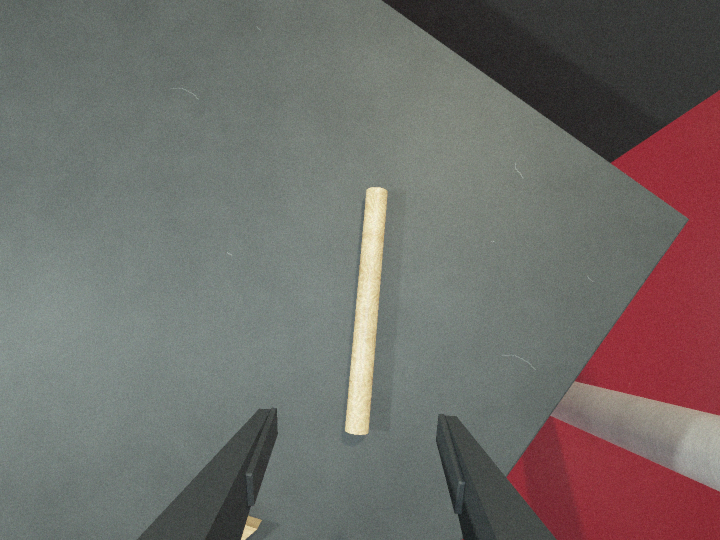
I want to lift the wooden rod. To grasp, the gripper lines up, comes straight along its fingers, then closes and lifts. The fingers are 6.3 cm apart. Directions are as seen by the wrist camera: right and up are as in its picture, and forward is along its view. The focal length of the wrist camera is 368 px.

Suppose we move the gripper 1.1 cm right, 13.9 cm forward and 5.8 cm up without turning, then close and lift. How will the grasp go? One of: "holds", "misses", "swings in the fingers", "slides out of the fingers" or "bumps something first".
holds
